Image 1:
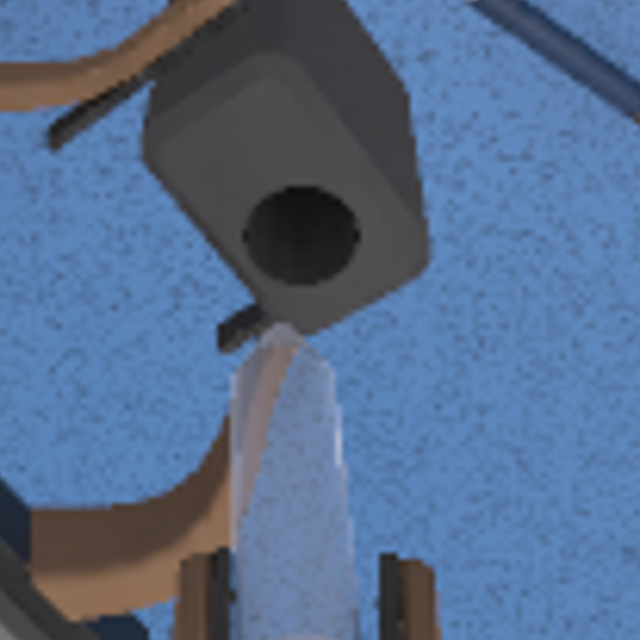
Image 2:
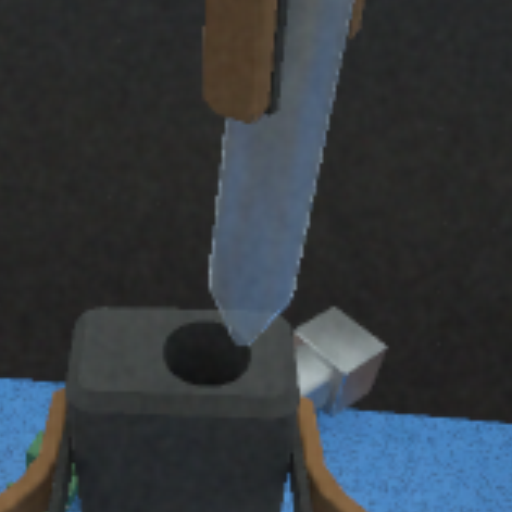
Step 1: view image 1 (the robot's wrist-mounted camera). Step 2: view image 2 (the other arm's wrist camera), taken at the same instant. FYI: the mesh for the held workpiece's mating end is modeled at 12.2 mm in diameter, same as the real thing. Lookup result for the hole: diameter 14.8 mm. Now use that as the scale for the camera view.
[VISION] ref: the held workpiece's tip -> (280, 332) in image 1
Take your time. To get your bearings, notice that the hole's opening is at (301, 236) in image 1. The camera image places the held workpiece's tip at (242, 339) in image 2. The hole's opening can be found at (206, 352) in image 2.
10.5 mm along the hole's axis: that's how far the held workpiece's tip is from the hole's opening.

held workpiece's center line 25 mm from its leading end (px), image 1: (287, 461)
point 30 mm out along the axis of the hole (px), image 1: (301, 369)
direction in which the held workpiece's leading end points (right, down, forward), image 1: [0.03, -0.55, 0.84]
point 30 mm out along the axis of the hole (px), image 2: (213, 210)
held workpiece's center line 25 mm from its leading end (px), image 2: (263, 206)
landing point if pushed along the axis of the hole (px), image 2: (238, 384)
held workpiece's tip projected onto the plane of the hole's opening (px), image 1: (280, 288)

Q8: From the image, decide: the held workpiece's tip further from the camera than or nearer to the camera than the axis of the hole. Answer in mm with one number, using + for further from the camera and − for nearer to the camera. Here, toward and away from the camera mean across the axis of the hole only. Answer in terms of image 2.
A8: -6.2

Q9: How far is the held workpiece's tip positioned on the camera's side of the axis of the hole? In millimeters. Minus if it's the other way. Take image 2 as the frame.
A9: +6.2

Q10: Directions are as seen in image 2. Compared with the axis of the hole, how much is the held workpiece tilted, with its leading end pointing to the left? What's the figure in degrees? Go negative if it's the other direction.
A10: +3

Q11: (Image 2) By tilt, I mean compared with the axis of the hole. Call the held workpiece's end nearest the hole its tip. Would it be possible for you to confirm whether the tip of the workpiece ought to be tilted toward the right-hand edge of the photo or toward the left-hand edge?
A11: It ought to be tilted toward the right-hand edge.

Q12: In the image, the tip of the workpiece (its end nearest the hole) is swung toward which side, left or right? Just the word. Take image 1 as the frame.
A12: left

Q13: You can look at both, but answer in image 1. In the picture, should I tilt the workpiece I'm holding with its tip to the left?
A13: No

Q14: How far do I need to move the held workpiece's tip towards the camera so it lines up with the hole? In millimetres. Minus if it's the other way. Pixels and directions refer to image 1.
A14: +7.9

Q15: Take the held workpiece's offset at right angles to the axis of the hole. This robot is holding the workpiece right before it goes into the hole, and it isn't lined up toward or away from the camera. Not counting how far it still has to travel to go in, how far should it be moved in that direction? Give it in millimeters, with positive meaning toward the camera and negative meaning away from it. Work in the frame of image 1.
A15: +7.9 mm
